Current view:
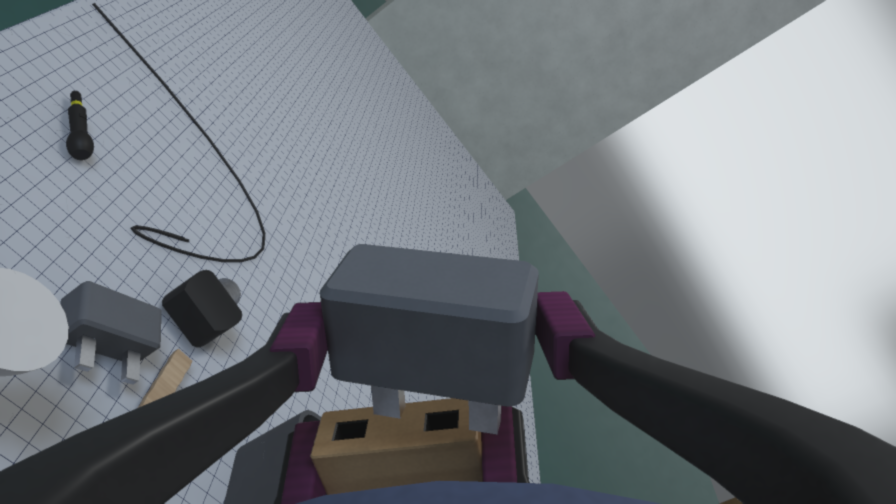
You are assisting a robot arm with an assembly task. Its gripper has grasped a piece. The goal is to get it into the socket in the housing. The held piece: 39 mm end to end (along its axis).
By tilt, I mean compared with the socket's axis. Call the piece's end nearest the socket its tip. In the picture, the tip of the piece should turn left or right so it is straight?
right

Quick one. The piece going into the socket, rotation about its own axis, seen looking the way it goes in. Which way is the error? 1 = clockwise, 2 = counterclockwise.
1

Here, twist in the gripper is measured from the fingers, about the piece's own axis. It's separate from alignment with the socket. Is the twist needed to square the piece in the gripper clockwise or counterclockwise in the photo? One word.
counterclockwise

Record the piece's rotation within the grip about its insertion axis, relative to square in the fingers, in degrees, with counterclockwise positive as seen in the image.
-16°

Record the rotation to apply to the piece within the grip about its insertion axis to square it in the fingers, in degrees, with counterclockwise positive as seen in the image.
+16°

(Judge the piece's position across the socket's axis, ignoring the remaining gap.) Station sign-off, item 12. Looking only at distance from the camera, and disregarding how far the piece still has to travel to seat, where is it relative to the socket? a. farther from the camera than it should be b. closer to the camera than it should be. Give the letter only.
b

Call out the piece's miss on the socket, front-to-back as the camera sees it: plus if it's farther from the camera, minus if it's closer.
-6.6 mm

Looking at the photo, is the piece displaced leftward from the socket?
No
